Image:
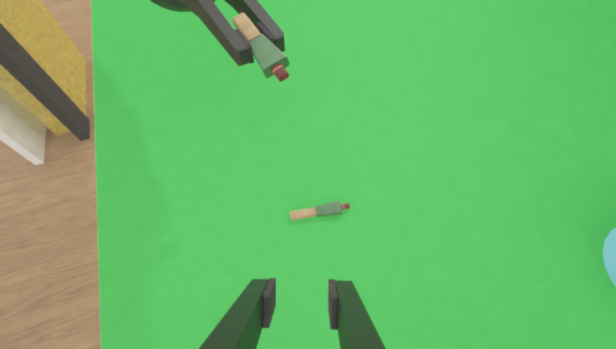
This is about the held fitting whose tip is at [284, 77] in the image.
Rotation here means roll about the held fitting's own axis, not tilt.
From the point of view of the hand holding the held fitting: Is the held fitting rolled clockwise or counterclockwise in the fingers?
clockwise
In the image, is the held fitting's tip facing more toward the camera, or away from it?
toward
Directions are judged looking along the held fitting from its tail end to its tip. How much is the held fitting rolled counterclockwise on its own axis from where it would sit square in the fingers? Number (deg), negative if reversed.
-15
